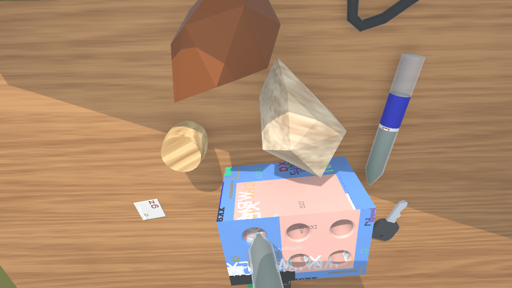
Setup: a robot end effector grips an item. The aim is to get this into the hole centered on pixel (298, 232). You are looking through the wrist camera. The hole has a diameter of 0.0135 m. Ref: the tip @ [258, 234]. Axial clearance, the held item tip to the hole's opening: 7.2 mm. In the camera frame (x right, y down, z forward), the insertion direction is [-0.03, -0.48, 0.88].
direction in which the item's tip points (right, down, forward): [-0.13, -0.34, 0.93]
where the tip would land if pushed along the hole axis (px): [257, 224]
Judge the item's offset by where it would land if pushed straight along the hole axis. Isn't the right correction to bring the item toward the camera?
No
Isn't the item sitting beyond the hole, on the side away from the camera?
No
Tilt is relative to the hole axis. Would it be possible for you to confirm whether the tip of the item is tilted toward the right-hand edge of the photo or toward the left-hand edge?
It is tilted toward the left-hand edge.
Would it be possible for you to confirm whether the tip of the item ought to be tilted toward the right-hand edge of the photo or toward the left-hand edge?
It ought to be tilted toward the right-hand edge.
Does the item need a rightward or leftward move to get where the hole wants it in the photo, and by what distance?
Rightward, 23 mm
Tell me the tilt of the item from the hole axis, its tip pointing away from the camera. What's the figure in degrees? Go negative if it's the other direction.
8
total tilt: 11 degrees
